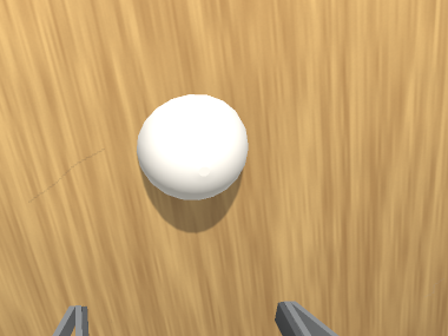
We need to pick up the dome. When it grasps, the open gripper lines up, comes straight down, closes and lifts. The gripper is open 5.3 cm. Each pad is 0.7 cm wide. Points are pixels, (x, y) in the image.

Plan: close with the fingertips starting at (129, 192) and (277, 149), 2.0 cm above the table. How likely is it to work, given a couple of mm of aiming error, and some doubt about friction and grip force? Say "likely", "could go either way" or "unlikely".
unlikely
